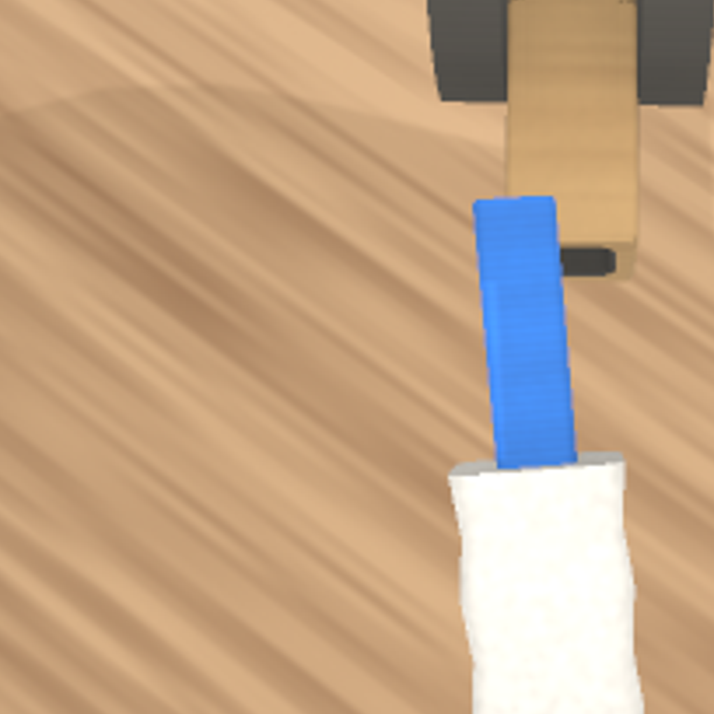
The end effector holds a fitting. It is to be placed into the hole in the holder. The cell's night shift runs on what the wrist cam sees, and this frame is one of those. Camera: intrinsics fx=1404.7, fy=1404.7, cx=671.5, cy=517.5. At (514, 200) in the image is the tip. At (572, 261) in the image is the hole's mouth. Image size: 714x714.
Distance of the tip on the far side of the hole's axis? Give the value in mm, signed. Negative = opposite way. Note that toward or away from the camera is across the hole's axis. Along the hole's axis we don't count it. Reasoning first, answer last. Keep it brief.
Tip at (514, 200), hole at (572, 261)
Gap along the axis ≈ 0.8 mm
Pushed straight in, it lands at (514, 185)
Its miss has a component of 75.2 px towards the camera
Scale that way ≈ 6.82 px/mm
Offset = 75.2 / 6.82 = 11.0 mm
So: -11.0
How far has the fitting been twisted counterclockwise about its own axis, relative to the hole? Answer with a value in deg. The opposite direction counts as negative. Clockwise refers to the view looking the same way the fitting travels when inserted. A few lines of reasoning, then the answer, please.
Across its tip, its midline runs from (473, 203) to (555, 197)
Matched to the hole, that would run from (473, 203) to (555, 197)
So it's rolled about 0°
So: 0
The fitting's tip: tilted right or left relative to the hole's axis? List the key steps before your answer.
Tip at (514, 200)
20 mm back along its center line: (549, 591)
If it were straight, that would be at (511, 598)
The difference has a component of 36.2 px right
At about 20.12 px/mm, that's 36.2 / 20.12 = 1.8 mm
Its tail end leans asin(1.8 / 20) = 5° that way, so its tip points left
So: left
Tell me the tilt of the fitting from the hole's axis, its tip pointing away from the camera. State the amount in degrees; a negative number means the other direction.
-17
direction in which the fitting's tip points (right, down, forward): [-0.07, -0.99, -0.14]
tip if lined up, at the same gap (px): (572, 275)
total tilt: 18 degrees
